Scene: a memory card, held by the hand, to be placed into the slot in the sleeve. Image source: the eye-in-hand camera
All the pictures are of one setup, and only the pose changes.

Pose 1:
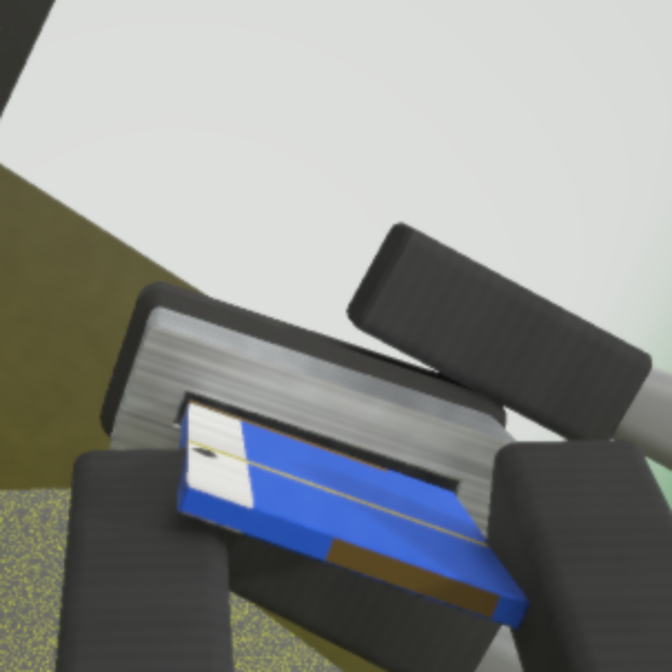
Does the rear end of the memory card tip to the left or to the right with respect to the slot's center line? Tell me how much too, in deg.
0.6° left

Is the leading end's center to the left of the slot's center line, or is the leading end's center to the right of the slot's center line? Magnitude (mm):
0 mm

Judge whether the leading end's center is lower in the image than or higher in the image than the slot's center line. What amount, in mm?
0 mm
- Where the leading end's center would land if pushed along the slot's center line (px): (316, 456)

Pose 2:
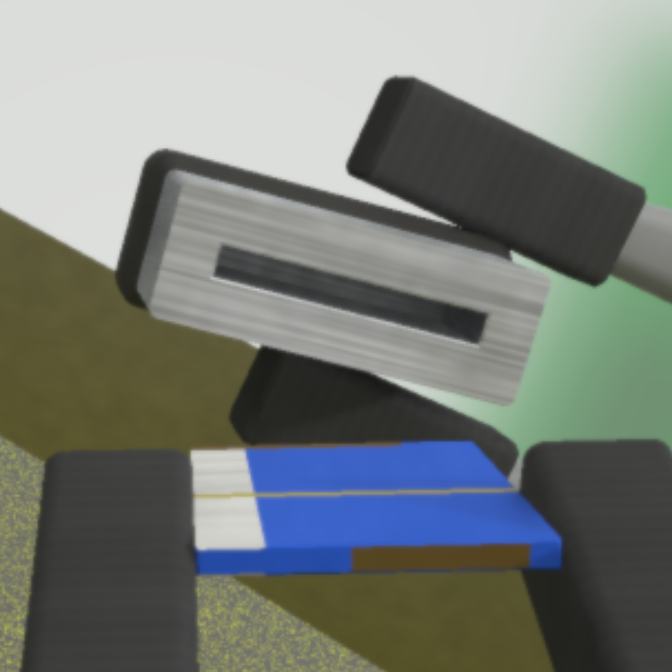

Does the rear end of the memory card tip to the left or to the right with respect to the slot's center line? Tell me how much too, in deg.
6.0° left

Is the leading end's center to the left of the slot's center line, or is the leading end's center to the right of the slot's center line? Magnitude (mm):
3 mm left

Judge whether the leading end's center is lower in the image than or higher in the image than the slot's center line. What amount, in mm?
13 mm lower
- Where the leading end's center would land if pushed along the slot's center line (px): (317, 438)
